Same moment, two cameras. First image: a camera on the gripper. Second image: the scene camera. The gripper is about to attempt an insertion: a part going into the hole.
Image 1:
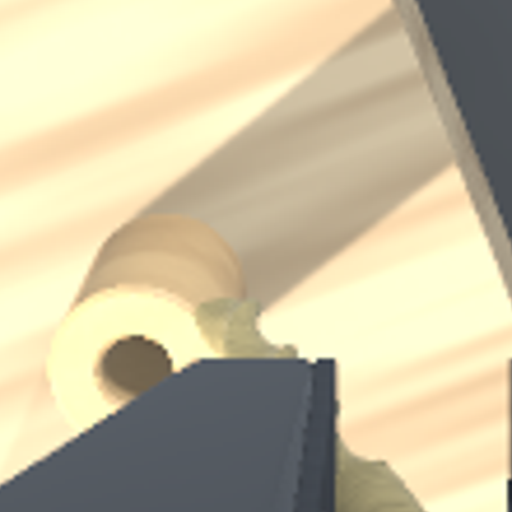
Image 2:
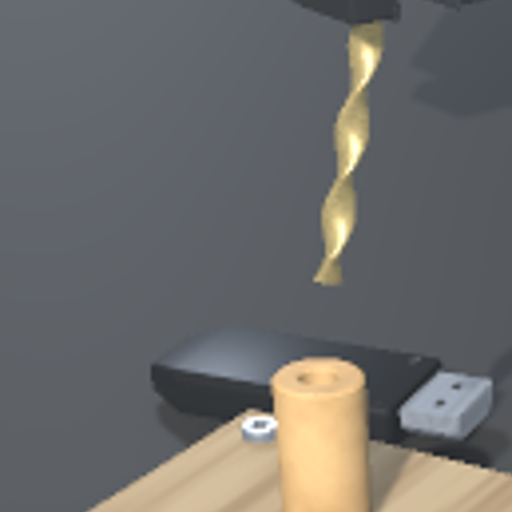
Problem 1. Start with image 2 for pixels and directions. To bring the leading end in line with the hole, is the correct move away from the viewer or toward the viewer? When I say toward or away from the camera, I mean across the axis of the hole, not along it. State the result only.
Toward

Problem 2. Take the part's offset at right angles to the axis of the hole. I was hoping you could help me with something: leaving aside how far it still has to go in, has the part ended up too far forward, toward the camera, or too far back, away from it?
back

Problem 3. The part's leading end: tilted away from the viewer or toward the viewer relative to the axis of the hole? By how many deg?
9 degrees toward

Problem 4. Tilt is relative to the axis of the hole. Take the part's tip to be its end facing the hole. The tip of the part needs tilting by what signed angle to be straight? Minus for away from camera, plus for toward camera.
-9°

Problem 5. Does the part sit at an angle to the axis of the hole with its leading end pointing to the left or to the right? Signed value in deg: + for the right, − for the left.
-12
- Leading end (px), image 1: (226,313)
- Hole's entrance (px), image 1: (136,372)
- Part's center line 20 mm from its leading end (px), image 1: (306,423)
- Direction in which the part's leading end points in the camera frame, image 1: [-0.27, -0.24, 0.93]
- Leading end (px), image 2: (328,281)
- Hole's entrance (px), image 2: (318,376)
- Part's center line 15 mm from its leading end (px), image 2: (349,146)
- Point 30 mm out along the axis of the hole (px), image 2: (300,103)
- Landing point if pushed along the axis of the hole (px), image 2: (332,346)
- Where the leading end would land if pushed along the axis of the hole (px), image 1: (236,276)
